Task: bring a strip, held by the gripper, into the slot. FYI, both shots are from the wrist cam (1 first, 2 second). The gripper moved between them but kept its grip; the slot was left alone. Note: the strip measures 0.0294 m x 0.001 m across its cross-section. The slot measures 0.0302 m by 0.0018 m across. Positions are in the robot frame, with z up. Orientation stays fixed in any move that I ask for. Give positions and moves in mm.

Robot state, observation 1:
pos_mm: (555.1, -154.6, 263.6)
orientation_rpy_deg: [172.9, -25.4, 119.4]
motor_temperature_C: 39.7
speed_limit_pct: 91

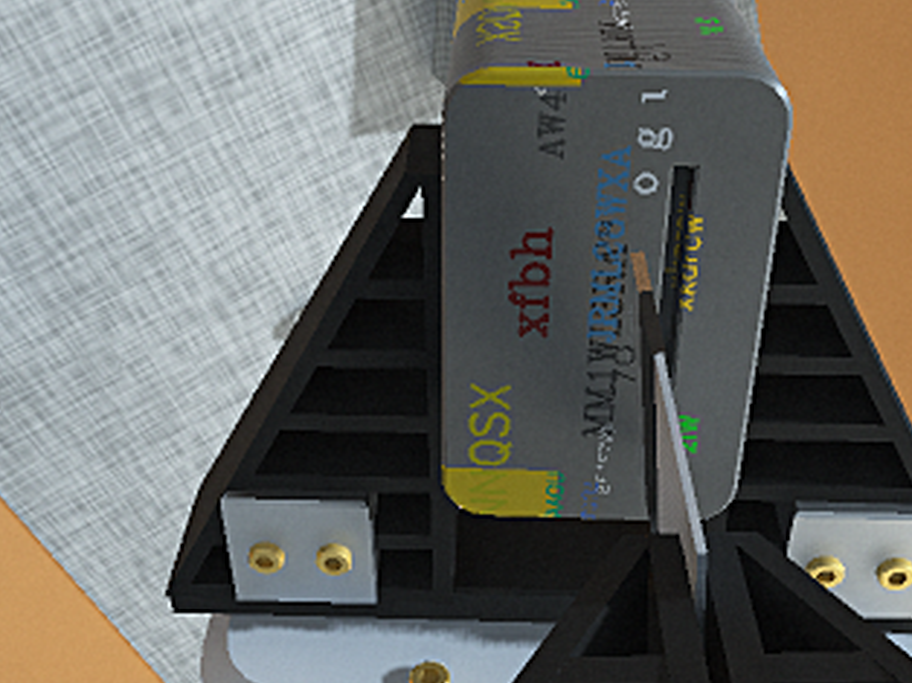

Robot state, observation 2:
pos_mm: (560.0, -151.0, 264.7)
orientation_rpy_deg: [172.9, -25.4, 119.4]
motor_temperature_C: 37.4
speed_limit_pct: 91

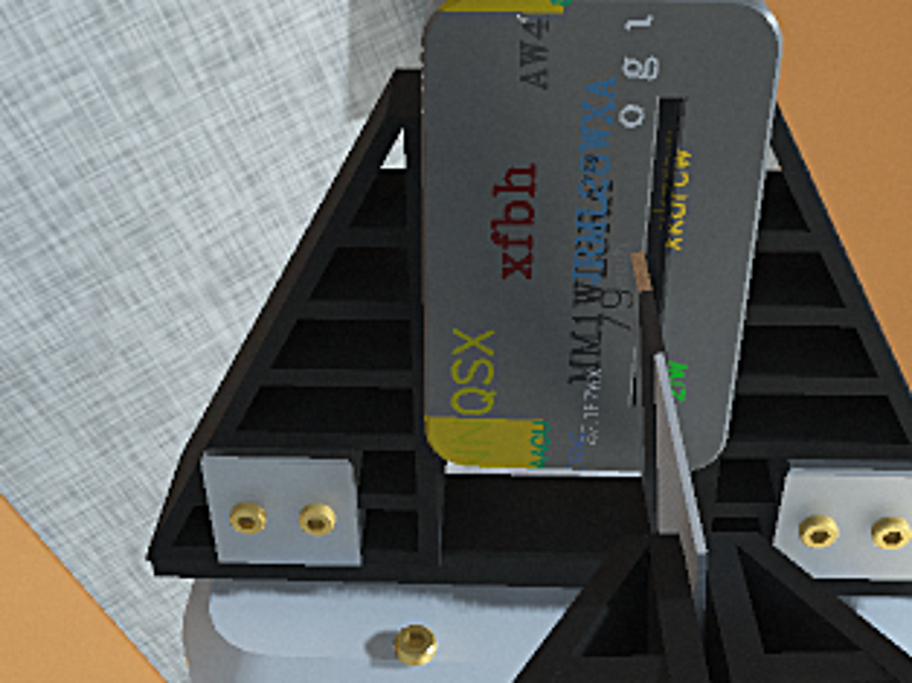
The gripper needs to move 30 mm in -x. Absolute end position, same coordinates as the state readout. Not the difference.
(530.0, -151.0, 264.7)

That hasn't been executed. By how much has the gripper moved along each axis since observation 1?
(4.9, 3.6, 1.1)
